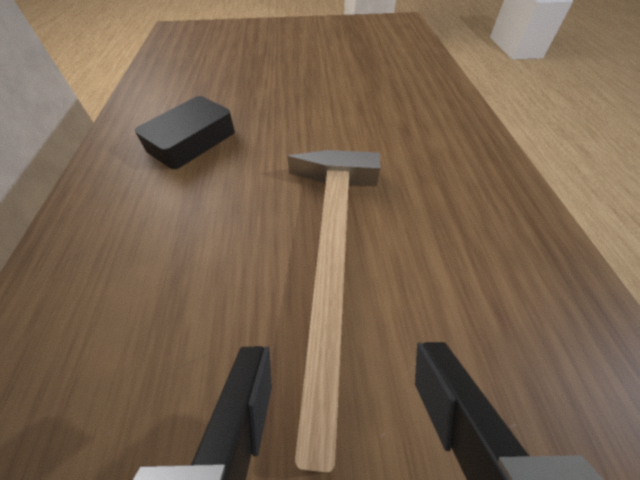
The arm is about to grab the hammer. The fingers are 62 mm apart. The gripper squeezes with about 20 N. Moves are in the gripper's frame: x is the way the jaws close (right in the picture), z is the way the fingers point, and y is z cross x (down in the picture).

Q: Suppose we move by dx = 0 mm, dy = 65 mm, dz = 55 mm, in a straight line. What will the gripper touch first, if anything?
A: The table

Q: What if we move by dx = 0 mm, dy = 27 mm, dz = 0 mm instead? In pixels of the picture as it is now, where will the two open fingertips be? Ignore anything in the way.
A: (274, 420) and (412, 417)

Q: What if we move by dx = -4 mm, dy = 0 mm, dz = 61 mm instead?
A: (277, 305) and (377, 303)
